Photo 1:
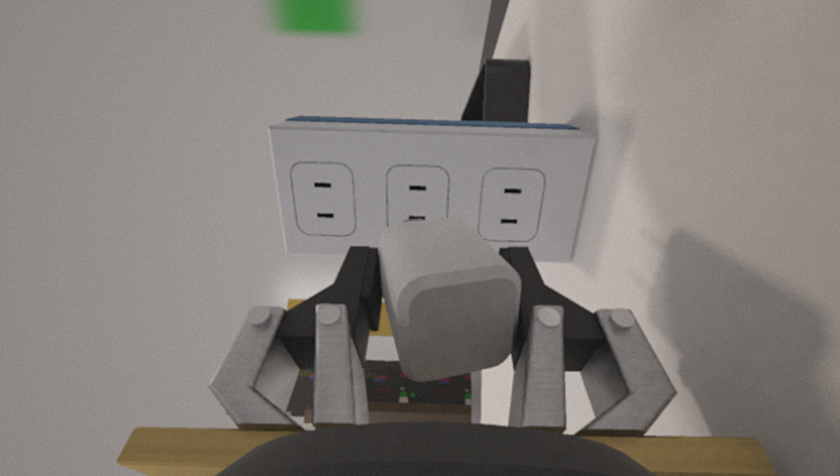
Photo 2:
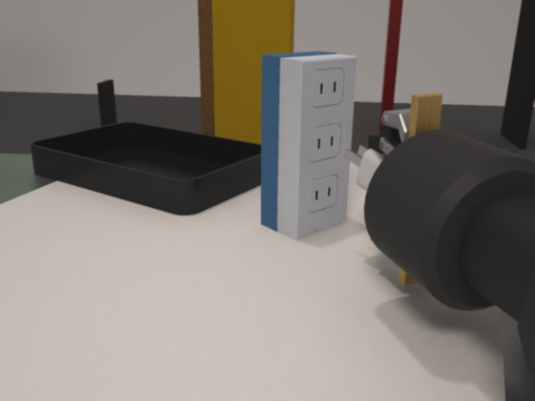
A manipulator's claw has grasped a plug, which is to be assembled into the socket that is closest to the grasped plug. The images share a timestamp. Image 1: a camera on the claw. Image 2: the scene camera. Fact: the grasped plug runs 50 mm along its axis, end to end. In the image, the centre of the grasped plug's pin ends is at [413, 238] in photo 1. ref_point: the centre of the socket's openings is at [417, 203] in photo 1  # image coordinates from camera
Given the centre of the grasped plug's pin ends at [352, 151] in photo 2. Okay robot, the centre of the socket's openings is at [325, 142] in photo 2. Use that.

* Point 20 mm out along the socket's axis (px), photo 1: [414, 221]
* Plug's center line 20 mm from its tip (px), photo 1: [428, 266]
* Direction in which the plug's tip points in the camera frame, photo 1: [-0.25, -0.39, 0.89]
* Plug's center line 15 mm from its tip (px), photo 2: [369, 161]
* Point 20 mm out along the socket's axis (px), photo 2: [347, 148]
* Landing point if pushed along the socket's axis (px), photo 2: [322, 142]
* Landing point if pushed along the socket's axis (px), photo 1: [416, 211]

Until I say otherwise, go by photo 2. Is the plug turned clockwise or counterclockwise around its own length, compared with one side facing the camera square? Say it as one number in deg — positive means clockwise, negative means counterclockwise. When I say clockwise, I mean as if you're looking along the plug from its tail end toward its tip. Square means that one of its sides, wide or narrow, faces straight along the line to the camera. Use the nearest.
-31

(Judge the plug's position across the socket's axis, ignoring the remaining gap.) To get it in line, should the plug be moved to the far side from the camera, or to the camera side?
To the far side from the camera, 3.3 mm.

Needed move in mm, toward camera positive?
-3.3 mm

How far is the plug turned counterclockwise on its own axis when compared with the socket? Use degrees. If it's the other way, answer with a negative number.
2

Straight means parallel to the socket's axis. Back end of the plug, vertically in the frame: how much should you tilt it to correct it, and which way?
14°, up

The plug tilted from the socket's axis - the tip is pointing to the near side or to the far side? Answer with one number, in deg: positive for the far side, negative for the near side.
-5

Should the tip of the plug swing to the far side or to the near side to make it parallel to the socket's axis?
Far side
